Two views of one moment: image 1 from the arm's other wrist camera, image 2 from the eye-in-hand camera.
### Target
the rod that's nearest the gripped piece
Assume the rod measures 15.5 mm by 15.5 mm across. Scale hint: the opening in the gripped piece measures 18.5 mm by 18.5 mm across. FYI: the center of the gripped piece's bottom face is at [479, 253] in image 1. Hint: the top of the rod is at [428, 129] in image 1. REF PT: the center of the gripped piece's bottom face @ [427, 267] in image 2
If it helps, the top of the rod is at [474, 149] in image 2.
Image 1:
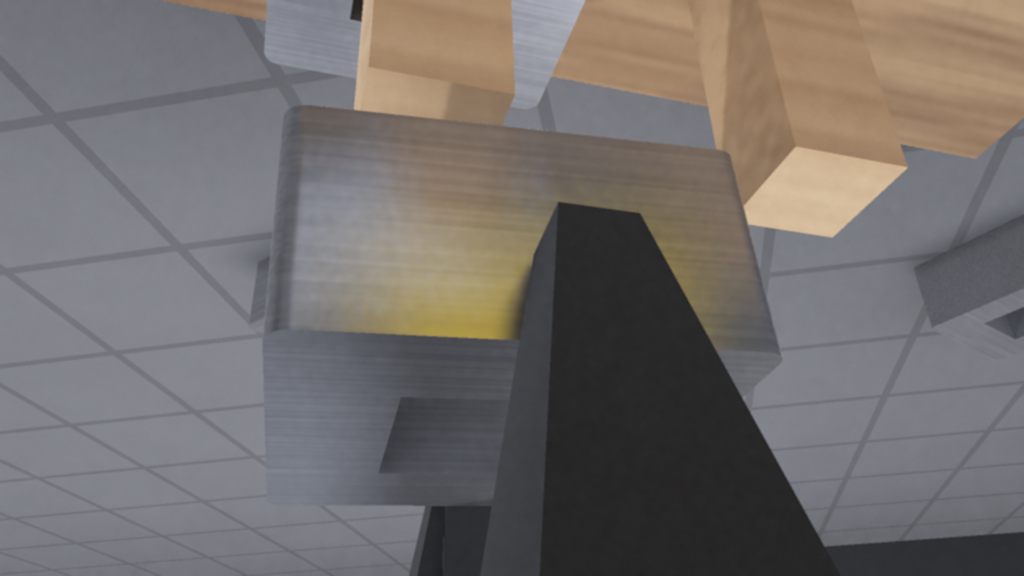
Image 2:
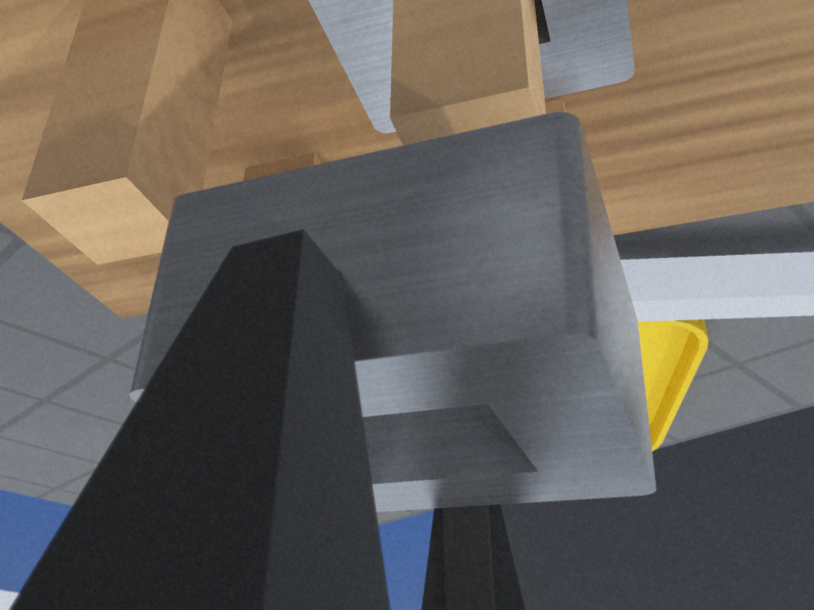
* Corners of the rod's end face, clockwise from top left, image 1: [368, 67], [515, 94], [478, 181], [349, 161]
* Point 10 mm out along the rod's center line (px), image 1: [426, 202]
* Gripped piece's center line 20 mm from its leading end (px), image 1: [489, 436]
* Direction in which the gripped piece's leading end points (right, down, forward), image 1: [-0.07, -0.86, 0.51]
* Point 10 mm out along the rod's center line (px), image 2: [477, 218]
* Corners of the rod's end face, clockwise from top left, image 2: [389, 118], [528, 87], [552, 177], [429, 201]
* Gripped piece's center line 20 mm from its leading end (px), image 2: [421, 444]
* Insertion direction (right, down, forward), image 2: [0.01, -0.86, 0.51]
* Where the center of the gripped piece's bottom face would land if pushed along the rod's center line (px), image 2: [427, 158]
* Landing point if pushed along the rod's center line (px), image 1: [478, 138]

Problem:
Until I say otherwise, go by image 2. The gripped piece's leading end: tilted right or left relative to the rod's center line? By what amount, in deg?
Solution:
Right, 2 degrees

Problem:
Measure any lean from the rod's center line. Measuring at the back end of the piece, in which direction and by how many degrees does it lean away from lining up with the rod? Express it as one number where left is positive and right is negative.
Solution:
+2°

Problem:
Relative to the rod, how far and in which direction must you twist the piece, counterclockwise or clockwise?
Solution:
Twist it 3° clockwise.

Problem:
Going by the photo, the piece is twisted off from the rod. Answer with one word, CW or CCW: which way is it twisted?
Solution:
CCW

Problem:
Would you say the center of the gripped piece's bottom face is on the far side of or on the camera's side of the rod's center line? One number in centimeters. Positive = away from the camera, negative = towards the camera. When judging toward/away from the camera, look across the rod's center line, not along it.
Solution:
0.1

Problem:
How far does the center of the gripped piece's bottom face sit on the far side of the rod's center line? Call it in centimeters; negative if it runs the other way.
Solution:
0.1

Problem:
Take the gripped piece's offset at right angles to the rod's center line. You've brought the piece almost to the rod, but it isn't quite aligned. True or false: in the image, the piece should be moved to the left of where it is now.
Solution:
False

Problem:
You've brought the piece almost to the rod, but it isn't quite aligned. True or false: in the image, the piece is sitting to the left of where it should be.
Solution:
True

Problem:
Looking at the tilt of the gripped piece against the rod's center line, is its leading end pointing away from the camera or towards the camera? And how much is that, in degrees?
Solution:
Towards, 1 degree

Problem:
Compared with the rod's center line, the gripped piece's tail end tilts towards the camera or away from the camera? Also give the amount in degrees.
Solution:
Away, 1 degree

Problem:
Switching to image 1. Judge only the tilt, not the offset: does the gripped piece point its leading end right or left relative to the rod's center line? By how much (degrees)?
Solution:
Left, 2 degrees

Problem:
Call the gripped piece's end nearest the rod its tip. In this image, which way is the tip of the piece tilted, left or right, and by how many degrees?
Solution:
Left, 2 degrees
